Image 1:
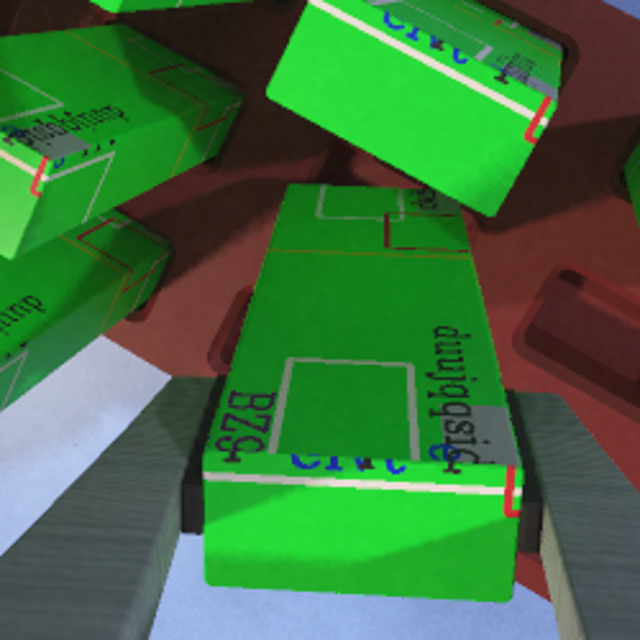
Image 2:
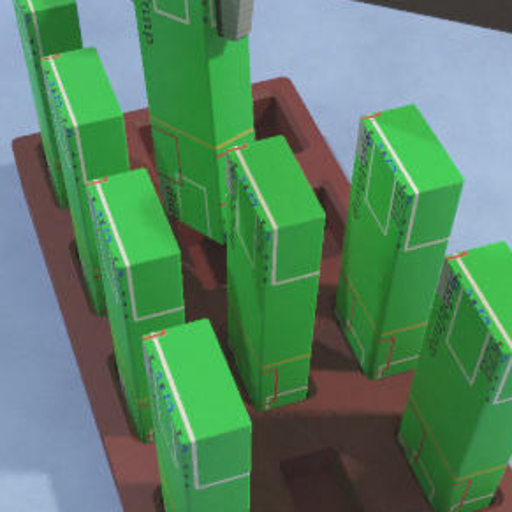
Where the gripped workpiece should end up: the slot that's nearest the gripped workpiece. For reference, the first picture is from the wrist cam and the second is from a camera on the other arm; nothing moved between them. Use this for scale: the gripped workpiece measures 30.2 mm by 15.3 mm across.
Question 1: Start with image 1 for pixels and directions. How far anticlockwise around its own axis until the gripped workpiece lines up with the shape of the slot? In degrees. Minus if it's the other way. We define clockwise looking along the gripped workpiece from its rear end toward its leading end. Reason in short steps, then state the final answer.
Across its leading end, its midline runs from [286, 224] to [455, 230]
Matched to the slot, that would run from [294, 191] to [445, 262]
So it's rolled about 24° anticlockwise
So: -24
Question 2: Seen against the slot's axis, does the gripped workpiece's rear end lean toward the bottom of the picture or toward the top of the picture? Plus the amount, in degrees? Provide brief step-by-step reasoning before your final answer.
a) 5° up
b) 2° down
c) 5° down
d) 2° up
Leading end at [370, 227]
50 mm back along its center line: [365, 360]
If it were straight, that would be at [294, 323]
The difference has a component of 33.2 px toward the bottom of the picture
At about 7.3 px/mm, that's 33.2 / 7.3 = 4.5 mm
Its rear end leans asin(4.5 / 50) = 5° that way, so its leading end points toward the top of the picture
So: c
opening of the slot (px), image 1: [379, 217]
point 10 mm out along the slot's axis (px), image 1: [369, 230]
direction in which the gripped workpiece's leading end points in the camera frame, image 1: [0.05, -0.27, 0.96]
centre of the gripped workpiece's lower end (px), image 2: [210, 217]
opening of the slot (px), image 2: [215, 244]
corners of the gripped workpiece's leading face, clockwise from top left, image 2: [162, 210], [197, 191], [260, 224], [224, 246]
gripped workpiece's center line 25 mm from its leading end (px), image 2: [203, 144]
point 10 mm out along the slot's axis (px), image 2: [214, 222]
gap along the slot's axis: 12.3 mm
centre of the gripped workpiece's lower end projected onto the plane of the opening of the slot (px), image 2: [211, 245]
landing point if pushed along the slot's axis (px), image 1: [383, 211]
